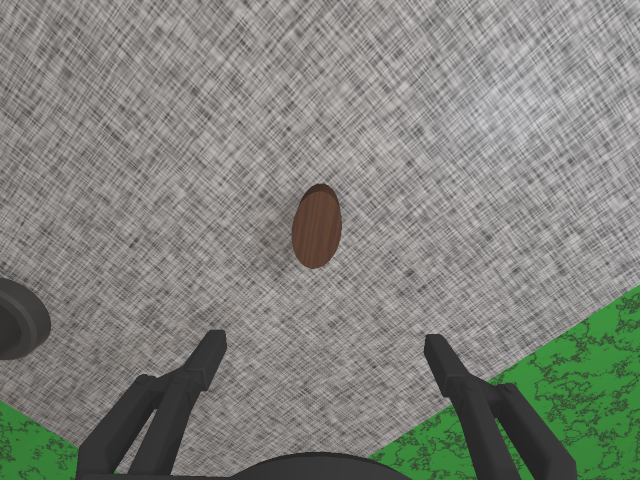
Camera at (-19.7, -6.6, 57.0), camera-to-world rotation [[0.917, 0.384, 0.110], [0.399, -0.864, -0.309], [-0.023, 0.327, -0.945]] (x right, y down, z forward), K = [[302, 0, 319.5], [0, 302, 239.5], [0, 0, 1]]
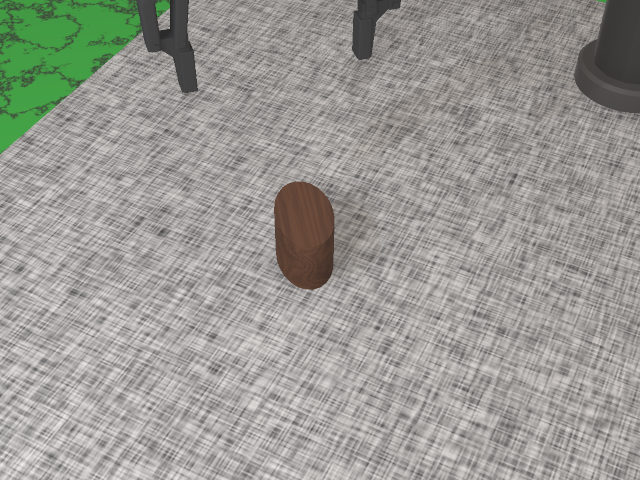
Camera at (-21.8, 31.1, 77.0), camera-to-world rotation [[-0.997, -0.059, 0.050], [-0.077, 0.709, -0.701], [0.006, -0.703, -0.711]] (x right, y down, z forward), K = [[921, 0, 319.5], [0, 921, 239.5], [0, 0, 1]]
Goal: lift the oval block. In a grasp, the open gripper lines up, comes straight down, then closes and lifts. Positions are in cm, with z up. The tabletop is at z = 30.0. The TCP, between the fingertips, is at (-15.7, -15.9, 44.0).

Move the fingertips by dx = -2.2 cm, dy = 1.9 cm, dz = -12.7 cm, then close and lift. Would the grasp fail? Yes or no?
No
